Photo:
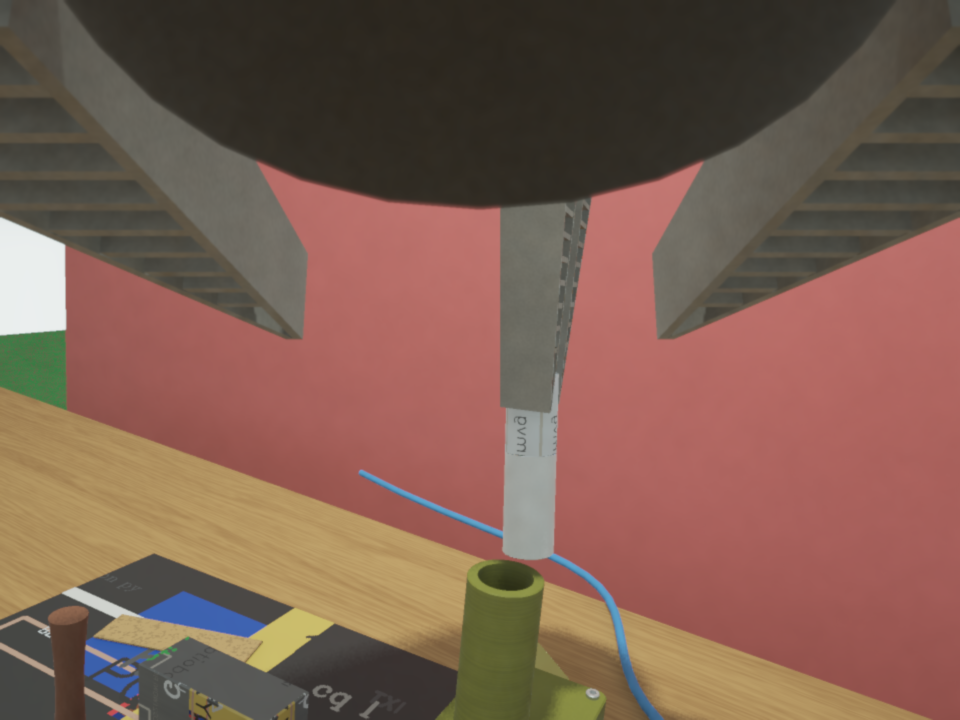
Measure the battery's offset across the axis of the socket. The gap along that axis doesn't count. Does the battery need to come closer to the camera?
Yes.
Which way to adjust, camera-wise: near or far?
Near.
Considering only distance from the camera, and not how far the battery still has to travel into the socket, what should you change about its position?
Move it closer to the camera
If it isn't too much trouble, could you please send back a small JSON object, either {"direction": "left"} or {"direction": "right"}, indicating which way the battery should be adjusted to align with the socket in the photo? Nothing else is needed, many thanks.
{"direction": "left"}
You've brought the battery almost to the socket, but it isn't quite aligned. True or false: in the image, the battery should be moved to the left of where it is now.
True
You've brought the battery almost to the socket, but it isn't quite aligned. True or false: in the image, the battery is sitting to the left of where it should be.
False
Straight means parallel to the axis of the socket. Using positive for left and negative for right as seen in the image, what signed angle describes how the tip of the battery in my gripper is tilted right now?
-5°
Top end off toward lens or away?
away
